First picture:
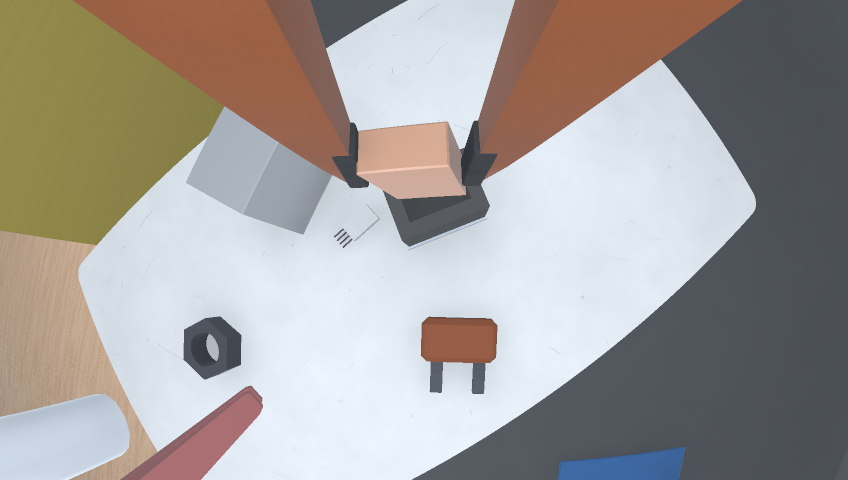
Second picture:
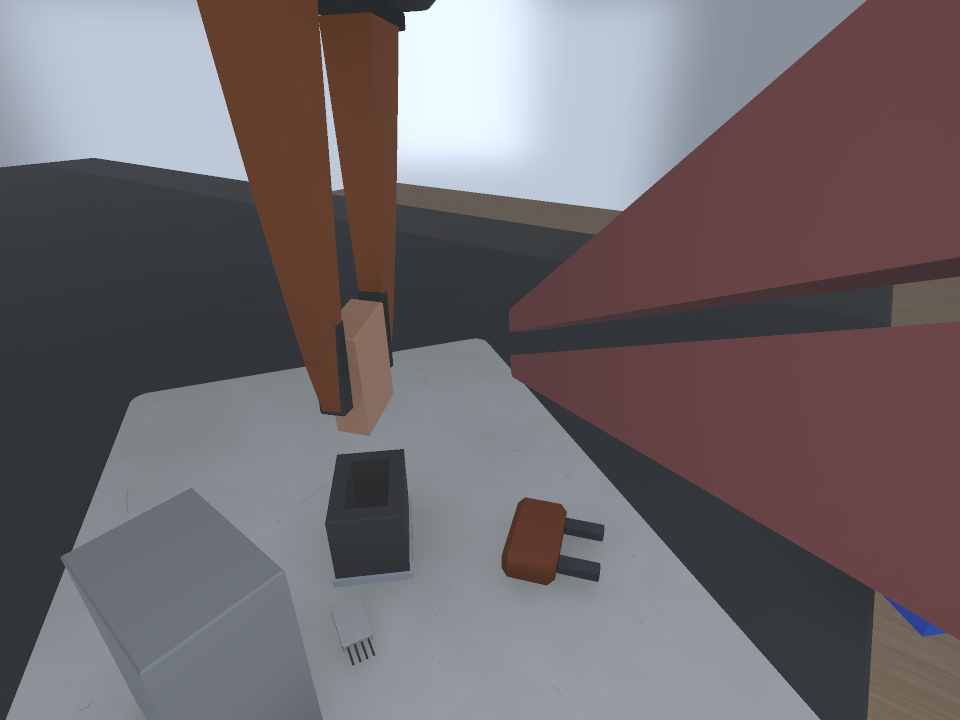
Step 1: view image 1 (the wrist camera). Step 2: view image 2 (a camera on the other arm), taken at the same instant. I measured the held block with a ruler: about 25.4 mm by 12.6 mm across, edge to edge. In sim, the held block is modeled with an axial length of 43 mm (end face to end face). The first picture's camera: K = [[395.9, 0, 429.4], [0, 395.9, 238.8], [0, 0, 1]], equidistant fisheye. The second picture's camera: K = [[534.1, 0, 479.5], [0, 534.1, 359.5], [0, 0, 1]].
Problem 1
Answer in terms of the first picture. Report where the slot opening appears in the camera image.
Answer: (433, 192)

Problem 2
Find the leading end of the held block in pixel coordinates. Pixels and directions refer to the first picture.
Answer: (431, 180)

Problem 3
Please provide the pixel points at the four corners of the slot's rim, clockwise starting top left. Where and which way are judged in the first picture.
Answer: (396, 187), (457, 164), (471, 198), (409, 222)

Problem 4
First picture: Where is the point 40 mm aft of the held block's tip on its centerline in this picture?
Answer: (404, 150)

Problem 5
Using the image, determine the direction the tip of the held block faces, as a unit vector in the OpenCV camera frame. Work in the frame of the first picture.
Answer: [0.19, 0.06, 0.98]

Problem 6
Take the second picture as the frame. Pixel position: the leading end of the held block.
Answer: (367, 412)

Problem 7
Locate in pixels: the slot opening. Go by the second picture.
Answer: (368, 482)

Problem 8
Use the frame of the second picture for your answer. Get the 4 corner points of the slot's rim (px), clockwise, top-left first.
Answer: (350, 461), (389, 458), (388, 505), (343, 509)

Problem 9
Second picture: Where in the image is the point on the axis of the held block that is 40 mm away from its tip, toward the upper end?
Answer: (353, 325)

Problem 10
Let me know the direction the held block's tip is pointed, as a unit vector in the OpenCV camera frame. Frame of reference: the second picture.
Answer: [0.00, 0.81, 0.58]

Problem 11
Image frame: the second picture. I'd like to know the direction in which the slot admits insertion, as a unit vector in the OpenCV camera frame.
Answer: [0.01, 0.88, 0.47]

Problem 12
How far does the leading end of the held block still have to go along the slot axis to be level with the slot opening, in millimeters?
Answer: 35 mm

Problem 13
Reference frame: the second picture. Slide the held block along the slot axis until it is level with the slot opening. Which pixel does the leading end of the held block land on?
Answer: (376, 482)

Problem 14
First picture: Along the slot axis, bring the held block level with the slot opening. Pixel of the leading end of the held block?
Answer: (435, 200)

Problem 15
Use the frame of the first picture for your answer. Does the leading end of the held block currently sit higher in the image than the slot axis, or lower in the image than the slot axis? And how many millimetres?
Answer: Lower, 3 mm

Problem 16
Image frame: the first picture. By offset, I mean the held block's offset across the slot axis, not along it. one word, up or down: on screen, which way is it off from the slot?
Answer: down

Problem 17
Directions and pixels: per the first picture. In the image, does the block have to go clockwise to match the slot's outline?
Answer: No.

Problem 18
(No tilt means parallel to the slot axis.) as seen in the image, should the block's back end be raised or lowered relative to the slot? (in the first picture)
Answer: it should be raised.

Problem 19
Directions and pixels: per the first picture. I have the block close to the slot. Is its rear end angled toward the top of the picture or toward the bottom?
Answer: Bottom

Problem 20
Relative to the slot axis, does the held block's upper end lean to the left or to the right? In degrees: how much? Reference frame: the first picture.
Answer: Left, 8°
